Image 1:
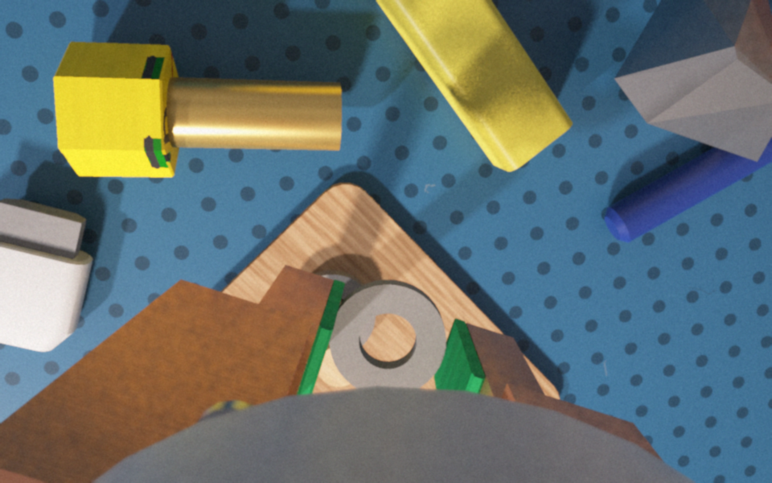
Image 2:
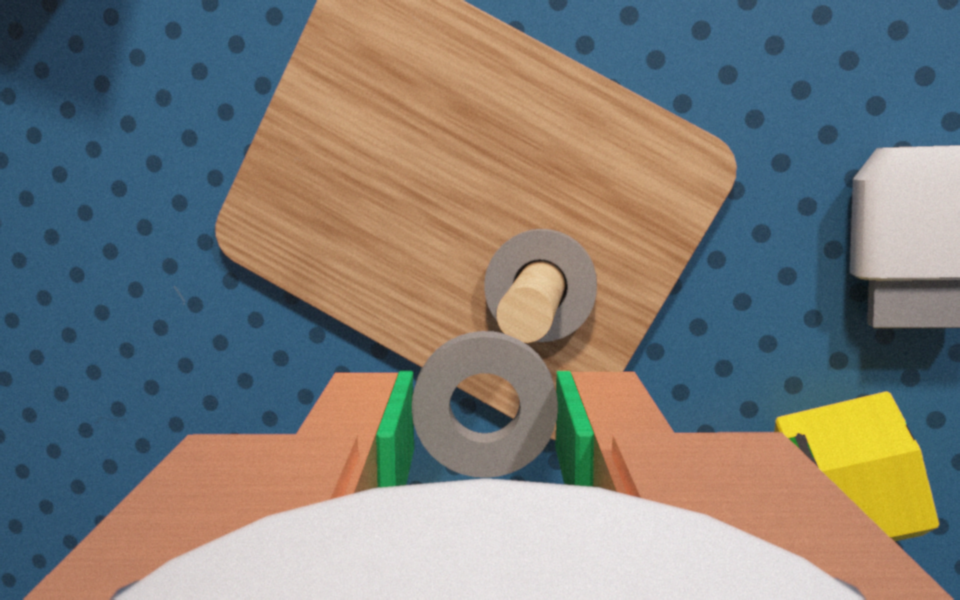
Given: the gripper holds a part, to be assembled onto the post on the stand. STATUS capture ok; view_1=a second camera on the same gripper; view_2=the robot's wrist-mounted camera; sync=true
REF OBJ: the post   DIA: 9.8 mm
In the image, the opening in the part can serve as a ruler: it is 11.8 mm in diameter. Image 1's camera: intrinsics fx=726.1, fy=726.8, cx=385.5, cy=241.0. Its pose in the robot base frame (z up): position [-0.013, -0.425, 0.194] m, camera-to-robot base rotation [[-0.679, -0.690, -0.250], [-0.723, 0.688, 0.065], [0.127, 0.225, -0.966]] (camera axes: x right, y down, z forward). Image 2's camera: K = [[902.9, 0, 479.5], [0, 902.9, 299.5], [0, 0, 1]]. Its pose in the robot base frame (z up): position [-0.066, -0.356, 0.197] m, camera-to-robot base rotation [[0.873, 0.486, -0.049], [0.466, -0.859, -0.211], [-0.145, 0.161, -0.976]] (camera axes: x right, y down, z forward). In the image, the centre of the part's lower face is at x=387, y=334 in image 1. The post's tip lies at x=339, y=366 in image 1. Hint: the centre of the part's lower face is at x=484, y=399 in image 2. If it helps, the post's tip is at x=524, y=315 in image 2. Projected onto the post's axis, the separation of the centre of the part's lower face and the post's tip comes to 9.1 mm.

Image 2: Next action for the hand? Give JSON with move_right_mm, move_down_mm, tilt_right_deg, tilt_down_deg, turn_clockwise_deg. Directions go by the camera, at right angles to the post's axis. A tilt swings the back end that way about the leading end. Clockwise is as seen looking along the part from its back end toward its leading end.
{"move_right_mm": 5.8, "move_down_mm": -13.0, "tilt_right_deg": -8, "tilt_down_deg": -1, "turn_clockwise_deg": 0}
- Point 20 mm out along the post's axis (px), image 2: x=512, y=338
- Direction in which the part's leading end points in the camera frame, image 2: [0.00, -0.17, 0.98]
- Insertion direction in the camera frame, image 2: [0.14, -0.16, 0.98]
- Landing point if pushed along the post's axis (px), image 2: x=491, y=386
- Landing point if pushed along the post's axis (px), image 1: x=382, y=320
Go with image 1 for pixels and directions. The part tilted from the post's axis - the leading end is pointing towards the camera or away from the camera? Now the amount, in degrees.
5° away
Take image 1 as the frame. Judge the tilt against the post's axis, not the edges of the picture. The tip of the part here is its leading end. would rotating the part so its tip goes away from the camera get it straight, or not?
no
